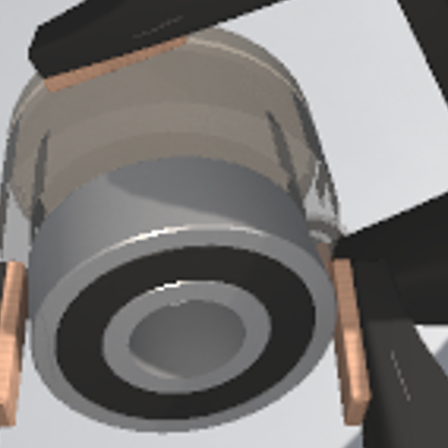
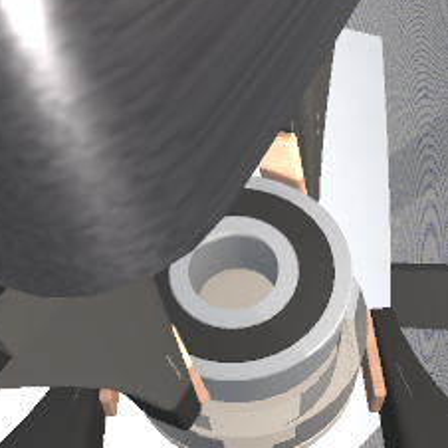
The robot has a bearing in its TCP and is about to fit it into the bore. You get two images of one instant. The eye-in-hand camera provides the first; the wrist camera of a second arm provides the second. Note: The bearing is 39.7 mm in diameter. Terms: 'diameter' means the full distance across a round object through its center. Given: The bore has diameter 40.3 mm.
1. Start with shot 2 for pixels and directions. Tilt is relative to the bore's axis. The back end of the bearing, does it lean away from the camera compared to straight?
No

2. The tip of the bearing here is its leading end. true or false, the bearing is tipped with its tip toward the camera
false
